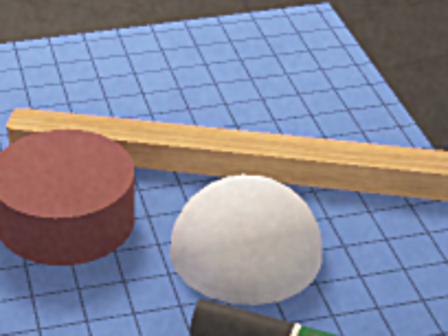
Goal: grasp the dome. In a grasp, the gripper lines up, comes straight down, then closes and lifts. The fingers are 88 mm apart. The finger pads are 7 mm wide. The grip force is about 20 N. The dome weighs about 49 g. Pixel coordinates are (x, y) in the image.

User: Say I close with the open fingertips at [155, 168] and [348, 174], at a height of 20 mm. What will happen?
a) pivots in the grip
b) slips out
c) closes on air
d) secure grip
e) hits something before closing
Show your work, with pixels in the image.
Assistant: Way in: clear.
Between the pads: nothing. They close 3 mm to the side of it.
Answer: c
